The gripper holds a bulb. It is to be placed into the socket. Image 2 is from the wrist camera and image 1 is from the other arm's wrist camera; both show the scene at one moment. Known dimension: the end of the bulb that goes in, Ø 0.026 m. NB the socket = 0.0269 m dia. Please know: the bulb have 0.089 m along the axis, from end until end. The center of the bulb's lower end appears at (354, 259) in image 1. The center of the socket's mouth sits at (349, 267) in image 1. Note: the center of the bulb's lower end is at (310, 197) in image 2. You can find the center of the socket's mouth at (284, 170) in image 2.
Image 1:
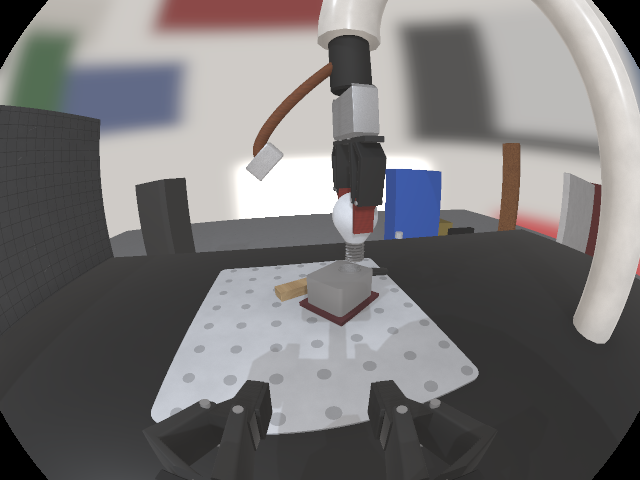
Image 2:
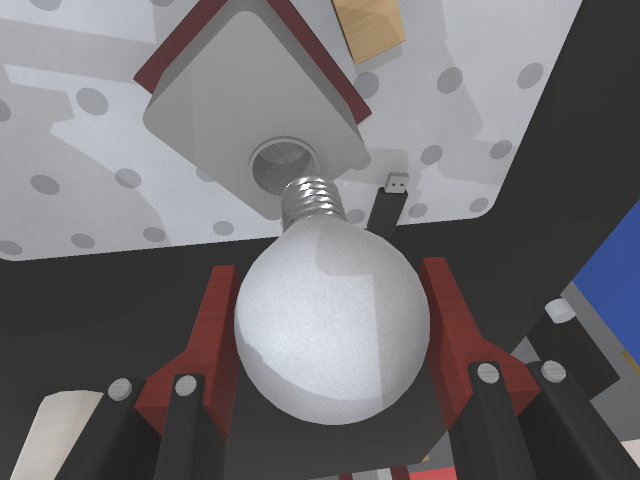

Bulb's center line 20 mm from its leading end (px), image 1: (354, 244)
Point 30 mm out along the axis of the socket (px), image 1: (350, 246)
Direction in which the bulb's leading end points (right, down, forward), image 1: [0.03, 0.96, 0.28]
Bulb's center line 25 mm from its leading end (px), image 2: (317, 239)
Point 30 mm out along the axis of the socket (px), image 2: (289, 217)
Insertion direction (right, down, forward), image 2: [-0.13, -0.70, 0.70]
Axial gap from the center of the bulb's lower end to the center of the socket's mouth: 8 mm
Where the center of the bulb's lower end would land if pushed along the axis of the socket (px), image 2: (308, 187)
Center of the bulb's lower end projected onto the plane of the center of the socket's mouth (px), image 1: (354, 264)
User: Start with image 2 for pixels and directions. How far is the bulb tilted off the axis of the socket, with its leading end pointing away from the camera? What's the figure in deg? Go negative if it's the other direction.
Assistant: 0
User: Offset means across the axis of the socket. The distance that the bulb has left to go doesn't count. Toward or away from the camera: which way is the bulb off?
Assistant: Away from the camera
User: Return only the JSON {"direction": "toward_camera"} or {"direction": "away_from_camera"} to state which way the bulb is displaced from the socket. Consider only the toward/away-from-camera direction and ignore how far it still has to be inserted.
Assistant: {"direction": "away_from_camera"}
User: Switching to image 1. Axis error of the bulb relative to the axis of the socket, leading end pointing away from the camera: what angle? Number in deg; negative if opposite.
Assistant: 0
